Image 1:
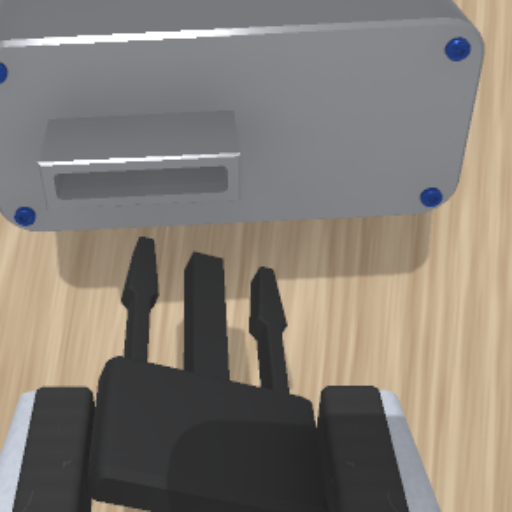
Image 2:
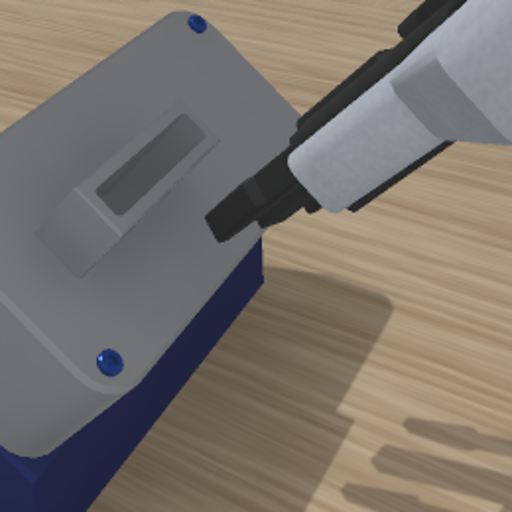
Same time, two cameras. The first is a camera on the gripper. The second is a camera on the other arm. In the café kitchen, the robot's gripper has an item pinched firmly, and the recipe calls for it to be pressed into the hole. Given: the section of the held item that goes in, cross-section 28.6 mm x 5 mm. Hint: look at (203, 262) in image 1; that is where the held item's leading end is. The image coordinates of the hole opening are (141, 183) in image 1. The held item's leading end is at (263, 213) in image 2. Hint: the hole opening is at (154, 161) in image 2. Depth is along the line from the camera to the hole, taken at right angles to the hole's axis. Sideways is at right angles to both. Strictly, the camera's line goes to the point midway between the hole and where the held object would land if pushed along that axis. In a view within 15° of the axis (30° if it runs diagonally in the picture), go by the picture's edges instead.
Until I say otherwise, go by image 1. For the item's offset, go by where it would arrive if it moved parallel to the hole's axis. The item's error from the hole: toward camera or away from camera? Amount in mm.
Away from camera, 18.1 mm.

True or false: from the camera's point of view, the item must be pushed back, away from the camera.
False

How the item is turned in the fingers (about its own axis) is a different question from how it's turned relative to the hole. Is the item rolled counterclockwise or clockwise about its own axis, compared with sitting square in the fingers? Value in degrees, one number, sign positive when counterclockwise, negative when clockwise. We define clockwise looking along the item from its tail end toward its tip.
-20

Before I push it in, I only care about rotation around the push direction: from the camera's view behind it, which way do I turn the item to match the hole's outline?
Counterclockwise

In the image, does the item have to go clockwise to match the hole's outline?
No.

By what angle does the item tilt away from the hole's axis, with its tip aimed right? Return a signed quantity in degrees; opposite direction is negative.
2

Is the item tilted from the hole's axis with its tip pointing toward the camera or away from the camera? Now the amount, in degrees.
Toward, 2°

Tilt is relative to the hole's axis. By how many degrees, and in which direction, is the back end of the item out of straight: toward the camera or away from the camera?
2°, away from the camera
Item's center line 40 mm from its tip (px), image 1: (208, 484)
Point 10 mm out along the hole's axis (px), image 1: (139, 223)
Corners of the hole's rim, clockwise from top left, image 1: (52, 174), (227, 165), (227, 192), (57, 200)
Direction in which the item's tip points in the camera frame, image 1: [0.02, -0.55, 0.83]
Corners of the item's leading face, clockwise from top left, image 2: (203, 215), (303, 186), (318, 211), (218, 243)
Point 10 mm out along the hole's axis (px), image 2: (189, 125)
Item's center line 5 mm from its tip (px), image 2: (282, 198)
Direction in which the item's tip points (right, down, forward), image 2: [-0.52, 0.45, 0.72]
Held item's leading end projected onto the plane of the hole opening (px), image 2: (261, 215)
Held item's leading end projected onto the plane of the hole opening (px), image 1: (203, 260)
